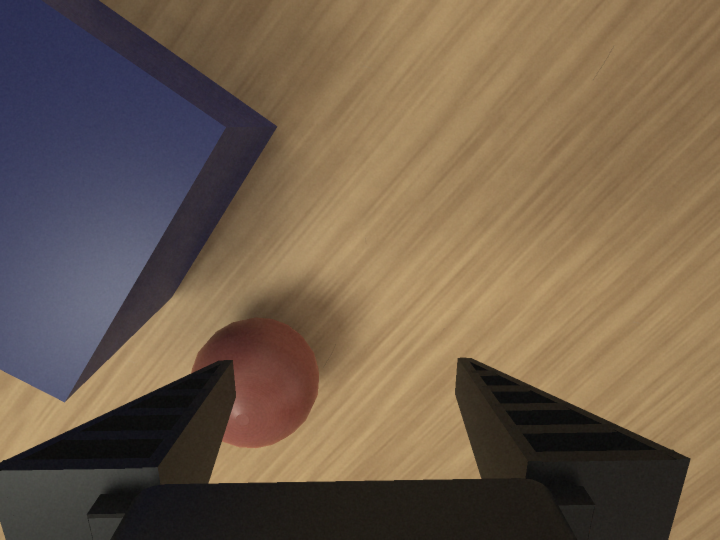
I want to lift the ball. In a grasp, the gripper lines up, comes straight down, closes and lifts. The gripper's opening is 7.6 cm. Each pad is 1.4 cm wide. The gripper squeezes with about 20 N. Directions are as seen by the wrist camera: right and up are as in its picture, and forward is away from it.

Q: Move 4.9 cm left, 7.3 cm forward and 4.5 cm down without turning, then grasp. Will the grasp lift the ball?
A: No.

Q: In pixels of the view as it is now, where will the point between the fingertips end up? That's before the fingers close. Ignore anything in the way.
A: (254, 431)

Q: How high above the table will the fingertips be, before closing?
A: 4.2 cm

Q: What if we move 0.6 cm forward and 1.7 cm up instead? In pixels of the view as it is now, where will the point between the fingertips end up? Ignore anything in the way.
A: (346, 323)

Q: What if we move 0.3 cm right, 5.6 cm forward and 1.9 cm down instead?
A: (356, 389)

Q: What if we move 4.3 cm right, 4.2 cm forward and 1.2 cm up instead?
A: (446, 327)

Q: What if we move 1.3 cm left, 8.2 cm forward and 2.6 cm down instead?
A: (325, 388)
